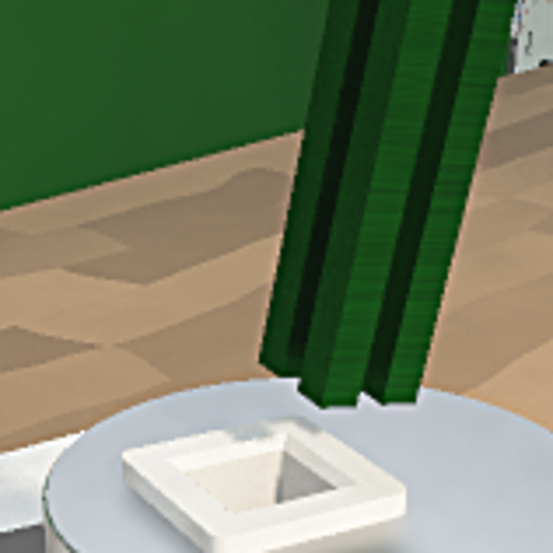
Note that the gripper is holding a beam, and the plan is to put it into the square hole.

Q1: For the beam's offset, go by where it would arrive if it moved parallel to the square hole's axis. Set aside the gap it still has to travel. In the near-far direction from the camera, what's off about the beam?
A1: It's too far from the camera.

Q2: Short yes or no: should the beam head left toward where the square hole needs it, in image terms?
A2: Yes

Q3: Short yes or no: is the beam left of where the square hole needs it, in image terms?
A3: No

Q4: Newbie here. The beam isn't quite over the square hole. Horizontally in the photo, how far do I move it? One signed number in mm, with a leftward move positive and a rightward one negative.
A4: +12 mm

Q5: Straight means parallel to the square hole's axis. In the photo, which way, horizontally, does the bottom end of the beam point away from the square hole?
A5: Left
